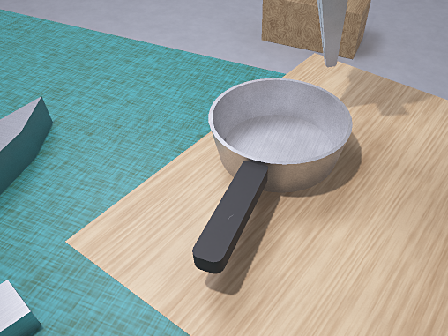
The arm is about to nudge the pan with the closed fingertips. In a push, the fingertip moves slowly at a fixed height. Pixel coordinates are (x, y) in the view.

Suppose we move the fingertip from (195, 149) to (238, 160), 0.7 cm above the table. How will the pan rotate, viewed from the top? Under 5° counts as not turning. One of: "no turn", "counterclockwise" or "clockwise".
counterclockwise
